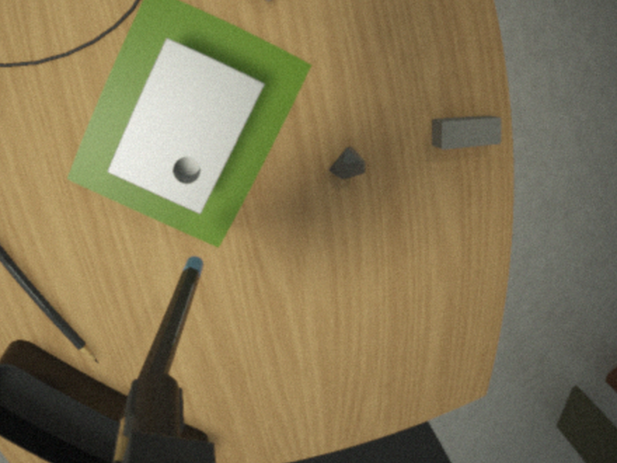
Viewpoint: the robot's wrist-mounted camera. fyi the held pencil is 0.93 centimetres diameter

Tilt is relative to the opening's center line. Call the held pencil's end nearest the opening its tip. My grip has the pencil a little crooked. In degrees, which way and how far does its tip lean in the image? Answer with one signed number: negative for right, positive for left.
-8°
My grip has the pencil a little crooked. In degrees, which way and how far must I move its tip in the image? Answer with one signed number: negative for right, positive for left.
8°
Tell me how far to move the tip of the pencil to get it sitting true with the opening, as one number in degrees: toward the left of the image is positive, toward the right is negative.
8°
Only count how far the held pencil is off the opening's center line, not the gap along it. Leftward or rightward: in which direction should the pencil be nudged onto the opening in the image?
Leftward
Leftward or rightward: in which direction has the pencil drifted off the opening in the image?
Rightward
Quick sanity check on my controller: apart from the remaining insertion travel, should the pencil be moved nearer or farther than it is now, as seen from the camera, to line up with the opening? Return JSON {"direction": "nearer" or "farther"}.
{"direction": "nearer"}
